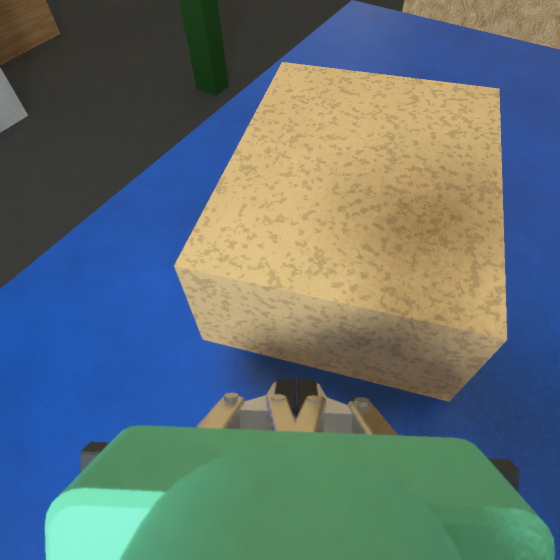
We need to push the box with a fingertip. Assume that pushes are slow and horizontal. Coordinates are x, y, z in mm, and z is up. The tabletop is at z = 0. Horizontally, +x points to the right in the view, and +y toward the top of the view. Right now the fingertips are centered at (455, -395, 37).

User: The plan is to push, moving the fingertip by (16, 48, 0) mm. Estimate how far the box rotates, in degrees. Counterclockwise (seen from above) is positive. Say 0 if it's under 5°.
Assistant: 0

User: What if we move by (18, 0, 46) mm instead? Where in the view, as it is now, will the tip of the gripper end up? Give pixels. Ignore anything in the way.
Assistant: (359, 346)
